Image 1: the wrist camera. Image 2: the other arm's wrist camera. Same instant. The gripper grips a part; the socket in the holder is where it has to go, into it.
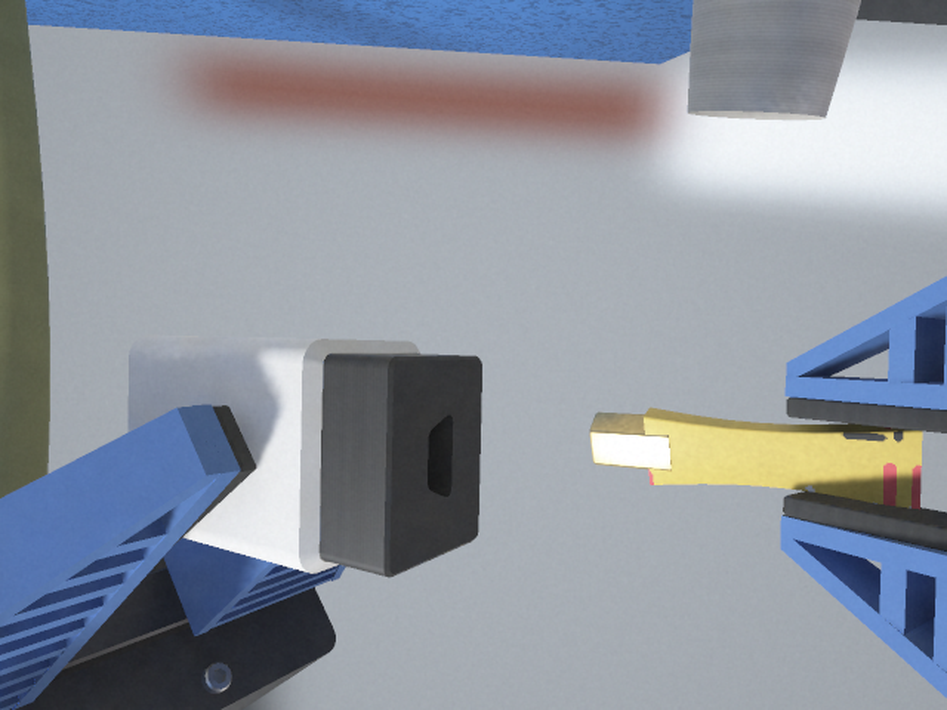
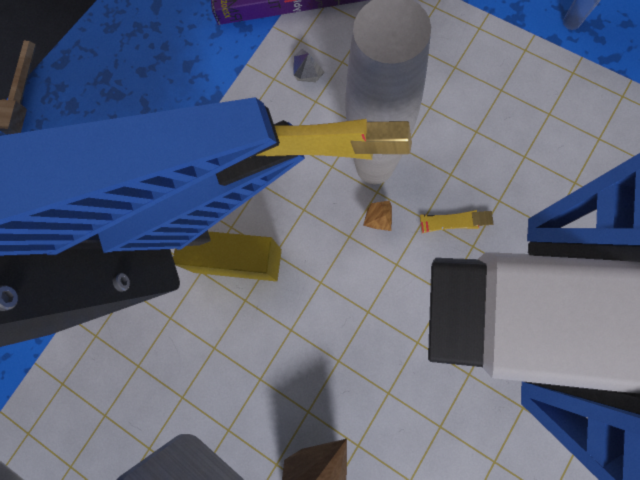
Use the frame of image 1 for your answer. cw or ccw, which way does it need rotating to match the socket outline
cw

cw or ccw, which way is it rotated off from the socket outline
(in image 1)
ccw

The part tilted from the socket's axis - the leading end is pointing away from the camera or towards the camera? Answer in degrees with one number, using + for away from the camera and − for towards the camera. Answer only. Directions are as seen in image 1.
-0.9

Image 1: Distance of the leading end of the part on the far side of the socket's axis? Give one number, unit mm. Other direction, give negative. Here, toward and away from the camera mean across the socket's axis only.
30.5

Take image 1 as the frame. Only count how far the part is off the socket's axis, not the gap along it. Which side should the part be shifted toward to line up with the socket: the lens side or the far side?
the lens side

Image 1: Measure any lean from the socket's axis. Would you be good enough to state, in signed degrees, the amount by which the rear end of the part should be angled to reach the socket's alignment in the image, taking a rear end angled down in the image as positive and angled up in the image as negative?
+1.6°

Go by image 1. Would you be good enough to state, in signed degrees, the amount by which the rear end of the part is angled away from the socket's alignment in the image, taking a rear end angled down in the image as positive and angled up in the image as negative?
-1.6°

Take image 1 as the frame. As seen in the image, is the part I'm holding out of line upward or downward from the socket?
upward

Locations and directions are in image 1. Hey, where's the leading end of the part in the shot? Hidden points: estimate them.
[595, 442]

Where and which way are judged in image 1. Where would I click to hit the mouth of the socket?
[440, 457]

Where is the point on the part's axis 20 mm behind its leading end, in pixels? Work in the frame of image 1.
[748, 453]

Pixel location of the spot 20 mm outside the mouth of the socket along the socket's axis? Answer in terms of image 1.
[625, 482]

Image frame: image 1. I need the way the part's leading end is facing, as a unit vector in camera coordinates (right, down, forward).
[-0.86, -0.01, 0.51]

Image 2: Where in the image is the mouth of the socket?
[431, 304]

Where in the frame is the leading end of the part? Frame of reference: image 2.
[409, 139]

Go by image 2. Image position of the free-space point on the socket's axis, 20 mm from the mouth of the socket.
[328, 297]

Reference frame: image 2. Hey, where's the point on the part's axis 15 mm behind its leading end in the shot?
[332, 140]

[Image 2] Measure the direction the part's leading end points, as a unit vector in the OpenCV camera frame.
[0.96, 0.06, -0.28]

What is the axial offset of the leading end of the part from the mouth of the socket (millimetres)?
4.9

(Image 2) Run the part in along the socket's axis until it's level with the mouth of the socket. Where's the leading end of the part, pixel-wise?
[436, 139]

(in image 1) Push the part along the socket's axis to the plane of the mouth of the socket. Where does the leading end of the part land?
[563, 438]

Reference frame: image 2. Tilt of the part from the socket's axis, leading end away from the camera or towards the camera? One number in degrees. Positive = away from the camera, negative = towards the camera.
-1.5

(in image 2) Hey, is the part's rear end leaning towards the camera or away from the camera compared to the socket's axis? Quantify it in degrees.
1.5 degrees away
